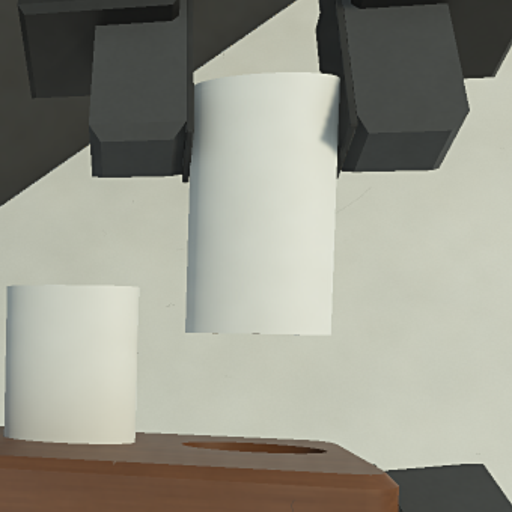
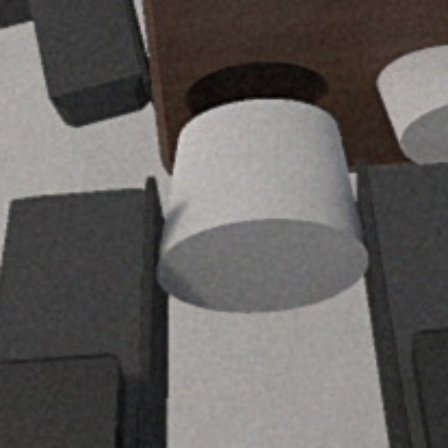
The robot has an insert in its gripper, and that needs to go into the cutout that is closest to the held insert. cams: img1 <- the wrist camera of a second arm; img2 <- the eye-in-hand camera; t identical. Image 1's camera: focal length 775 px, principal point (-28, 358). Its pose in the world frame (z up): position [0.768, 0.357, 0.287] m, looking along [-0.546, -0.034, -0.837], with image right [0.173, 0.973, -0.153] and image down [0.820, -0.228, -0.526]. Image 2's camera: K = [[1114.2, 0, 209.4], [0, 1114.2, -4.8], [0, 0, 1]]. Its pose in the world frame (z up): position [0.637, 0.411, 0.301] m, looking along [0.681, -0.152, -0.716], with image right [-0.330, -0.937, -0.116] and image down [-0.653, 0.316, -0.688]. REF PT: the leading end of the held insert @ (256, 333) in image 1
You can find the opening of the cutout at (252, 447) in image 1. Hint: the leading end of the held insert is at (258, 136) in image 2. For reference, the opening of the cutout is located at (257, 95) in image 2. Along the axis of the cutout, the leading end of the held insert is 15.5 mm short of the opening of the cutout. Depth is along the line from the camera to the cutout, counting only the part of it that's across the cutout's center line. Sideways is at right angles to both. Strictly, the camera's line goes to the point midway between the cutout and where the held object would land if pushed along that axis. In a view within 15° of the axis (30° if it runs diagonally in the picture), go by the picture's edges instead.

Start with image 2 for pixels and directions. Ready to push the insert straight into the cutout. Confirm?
Yes. It's lined up and straight, so guide it straight in.
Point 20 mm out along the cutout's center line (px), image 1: (257, 301)
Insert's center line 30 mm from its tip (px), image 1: (263, 111)
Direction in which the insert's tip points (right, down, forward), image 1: [-0.02, 1.00, 0.04]
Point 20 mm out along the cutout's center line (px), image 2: (258, 149)
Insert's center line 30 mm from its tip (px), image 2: (261, 248)
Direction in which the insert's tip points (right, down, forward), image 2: [0.03, -0.22, 0.98]
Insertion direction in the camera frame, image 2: [0.03, -0.22, 0.98]
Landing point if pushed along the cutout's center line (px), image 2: (257, 95)
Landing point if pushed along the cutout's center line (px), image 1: (252, 447)
